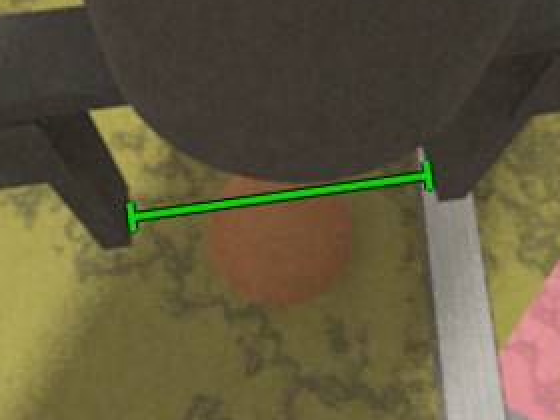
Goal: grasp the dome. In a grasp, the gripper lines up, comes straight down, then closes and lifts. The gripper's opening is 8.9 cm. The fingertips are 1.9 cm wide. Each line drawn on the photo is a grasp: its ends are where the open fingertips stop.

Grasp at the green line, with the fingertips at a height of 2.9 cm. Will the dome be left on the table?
Yes.
